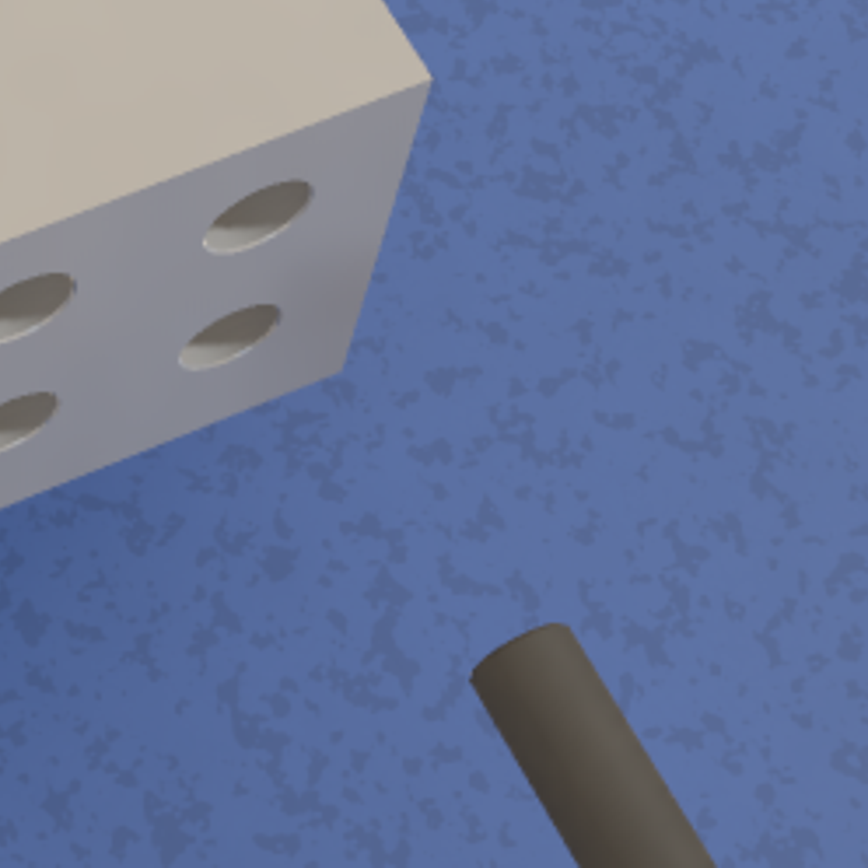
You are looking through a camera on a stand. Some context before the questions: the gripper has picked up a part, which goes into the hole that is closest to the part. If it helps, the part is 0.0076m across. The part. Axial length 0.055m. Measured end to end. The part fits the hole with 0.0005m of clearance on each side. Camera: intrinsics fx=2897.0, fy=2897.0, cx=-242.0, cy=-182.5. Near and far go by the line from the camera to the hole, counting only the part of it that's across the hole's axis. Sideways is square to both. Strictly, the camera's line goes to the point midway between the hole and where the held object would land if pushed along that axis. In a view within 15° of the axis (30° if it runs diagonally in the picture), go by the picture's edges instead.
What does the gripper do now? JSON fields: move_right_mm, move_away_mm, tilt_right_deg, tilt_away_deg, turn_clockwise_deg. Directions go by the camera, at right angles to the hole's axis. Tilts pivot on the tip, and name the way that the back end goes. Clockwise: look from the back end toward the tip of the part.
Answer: {"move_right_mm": -0.3, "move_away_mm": -0.1, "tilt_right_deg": -1, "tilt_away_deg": -1, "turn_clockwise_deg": 0}
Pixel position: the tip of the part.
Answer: (516, 649)
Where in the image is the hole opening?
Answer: (259, 217)
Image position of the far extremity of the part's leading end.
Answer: (522, 660)
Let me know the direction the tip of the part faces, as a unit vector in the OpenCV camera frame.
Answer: [-0.40, -0.74, 0.54]
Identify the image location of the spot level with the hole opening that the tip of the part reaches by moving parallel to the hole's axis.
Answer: (263, 216)
